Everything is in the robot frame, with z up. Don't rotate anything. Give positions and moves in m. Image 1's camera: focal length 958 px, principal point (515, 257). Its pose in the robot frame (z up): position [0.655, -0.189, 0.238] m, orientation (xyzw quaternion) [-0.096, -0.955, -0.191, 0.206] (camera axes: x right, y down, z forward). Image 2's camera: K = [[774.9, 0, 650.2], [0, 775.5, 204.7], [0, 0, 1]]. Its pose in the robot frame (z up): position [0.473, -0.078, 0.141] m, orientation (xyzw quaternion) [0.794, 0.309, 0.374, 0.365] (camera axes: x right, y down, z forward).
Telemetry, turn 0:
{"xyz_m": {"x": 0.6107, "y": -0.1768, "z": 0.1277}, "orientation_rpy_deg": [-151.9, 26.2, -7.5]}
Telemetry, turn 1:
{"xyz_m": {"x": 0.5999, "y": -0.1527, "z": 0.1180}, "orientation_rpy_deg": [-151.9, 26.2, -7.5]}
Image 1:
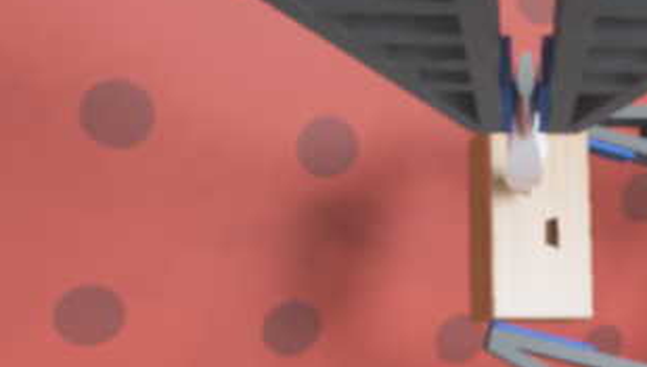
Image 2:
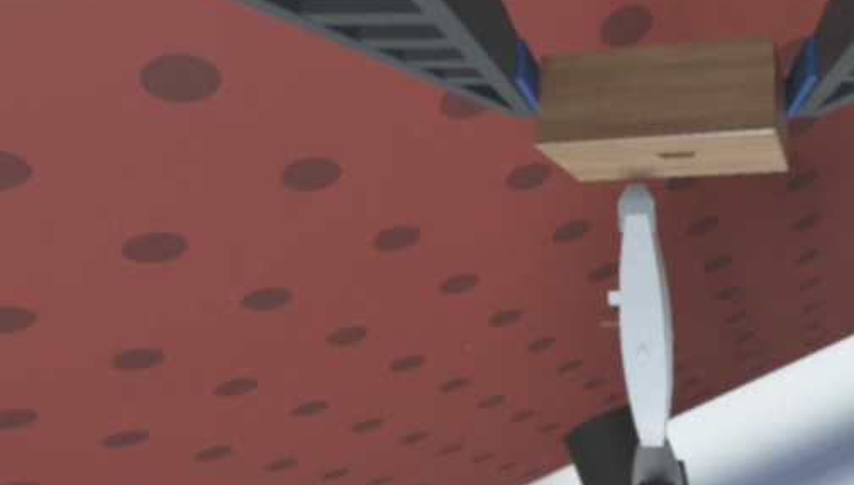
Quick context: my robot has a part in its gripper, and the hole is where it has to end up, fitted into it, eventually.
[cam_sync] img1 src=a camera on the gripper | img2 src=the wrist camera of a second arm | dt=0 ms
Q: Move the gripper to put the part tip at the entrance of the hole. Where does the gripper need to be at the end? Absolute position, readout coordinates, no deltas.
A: {"x": 0.5960, "y": -0.1423, "z": 0.1204}

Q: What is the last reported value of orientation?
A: [-151.9, 26.2, -7.5]

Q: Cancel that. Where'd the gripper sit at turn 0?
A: {"x": 0.6107, "y": -0.1768, "z": 0.1277}

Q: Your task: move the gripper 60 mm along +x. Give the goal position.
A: {"x": 0.6599, "y": -0.1527, "z": 0.1180}
